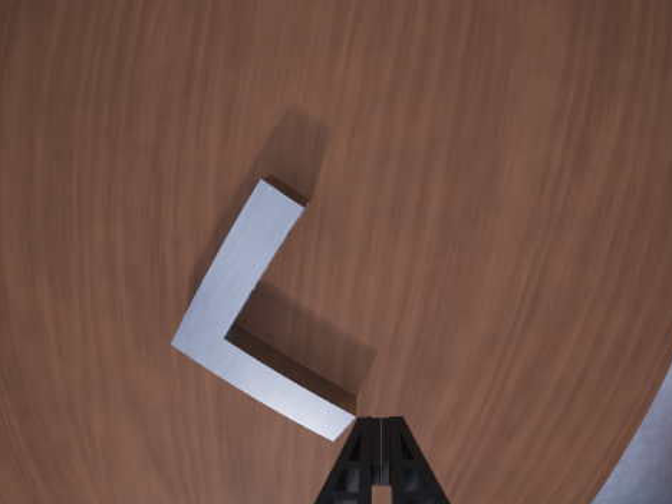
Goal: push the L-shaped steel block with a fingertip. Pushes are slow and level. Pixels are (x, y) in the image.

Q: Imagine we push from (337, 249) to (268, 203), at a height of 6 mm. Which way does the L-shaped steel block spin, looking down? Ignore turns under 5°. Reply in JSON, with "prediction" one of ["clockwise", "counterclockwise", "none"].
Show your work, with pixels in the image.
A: In the image, it goes mostly left.
The center of mass is at (256, 327). Projected to the push's height, it's at (258, 323).
The push's line passes above the center of mass.
Pushing left, above the center of mass, turns it counterclockwise.
Answer: {"prediction": "counterclockwise"}
